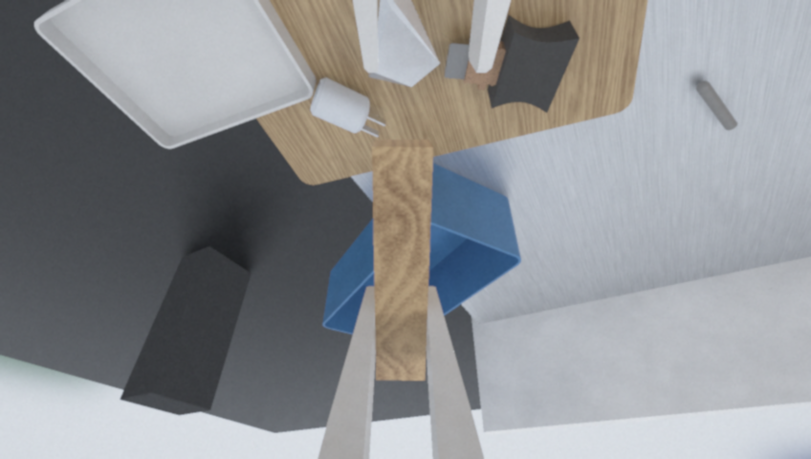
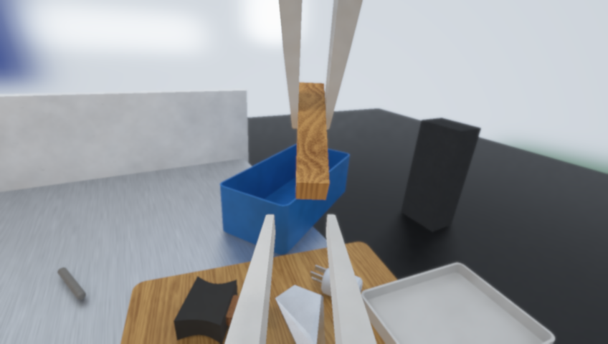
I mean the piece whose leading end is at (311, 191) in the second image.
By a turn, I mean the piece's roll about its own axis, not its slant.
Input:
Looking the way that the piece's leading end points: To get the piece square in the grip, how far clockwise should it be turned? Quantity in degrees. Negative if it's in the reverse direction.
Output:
0
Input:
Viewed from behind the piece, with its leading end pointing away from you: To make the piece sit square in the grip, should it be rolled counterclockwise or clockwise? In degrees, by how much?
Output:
0°
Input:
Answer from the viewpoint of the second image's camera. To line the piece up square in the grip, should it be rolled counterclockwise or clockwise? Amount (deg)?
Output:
0°
